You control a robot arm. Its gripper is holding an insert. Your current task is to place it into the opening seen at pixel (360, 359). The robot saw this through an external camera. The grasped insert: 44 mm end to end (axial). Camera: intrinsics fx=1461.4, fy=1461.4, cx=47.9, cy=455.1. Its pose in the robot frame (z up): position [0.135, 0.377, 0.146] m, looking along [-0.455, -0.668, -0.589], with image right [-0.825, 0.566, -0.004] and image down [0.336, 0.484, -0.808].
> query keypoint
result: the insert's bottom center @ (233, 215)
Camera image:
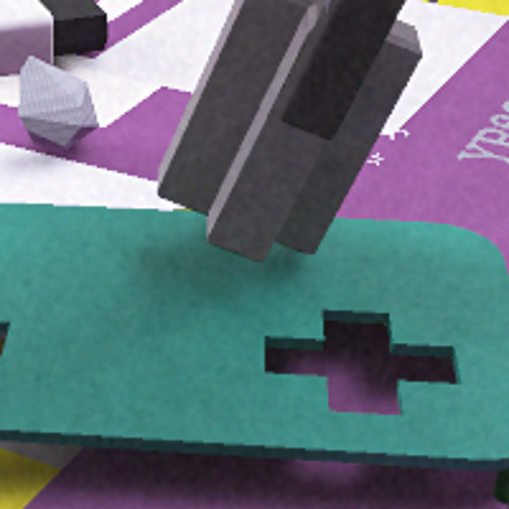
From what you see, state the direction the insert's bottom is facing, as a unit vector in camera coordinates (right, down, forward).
[-0.34, 0.73, 0.59]
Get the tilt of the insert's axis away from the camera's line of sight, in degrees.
65°
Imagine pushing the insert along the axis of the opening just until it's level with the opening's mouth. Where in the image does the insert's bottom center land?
(230, 254)
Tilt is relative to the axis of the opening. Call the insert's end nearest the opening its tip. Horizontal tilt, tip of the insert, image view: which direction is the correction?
Right
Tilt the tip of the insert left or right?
Right
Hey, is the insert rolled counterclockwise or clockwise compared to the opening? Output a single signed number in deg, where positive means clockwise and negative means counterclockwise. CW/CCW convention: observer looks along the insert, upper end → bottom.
0
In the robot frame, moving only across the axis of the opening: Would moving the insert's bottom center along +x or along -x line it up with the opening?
+x
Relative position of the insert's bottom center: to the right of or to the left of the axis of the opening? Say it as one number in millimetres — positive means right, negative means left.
-25.2
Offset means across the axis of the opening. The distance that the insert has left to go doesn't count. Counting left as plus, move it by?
-25.2 mm
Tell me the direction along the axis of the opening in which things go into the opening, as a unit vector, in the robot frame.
[0.00, 0.00, -1.00]
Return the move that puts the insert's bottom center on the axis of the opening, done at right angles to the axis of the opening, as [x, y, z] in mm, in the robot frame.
[6.3, 41.9, 0.0]
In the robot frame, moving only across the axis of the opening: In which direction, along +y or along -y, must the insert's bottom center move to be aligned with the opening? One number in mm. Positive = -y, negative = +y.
-41.9
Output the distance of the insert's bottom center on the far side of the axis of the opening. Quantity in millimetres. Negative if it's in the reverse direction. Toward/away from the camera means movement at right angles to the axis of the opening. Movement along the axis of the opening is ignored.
+34.0
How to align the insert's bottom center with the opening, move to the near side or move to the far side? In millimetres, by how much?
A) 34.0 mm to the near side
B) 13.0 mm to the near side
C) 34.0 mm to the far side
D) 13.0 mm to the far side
A
